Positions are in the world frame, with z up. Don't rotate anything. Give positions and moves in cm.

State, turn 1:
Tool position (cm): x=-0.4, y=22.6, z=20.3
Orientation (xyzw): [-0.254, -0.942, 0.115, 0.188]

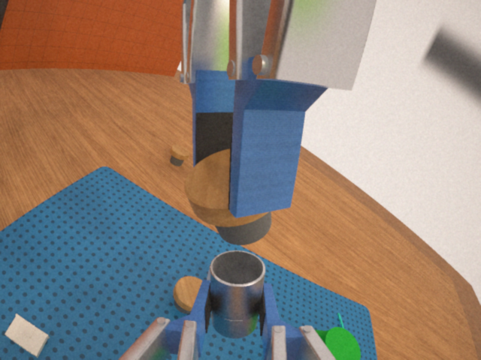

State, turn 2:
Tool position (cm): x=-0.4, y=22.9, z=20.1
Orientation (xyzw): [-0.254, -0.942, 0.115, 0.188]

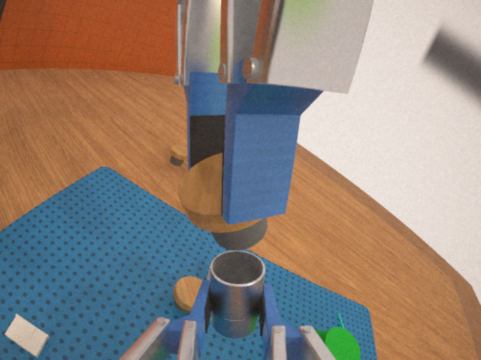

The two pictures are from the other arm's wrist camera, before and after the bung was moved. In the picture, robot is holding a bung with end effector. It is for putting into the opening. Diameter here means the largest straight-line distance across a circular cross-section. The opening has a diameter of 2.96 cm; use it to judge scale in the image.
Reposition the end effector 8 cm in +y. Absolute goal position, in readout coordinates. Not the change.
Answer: x=-0.4, y=30.9, z=20.1

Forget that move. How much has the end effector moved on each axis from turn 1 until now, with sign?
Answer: x=0.0, y=0.3, z=-0.2
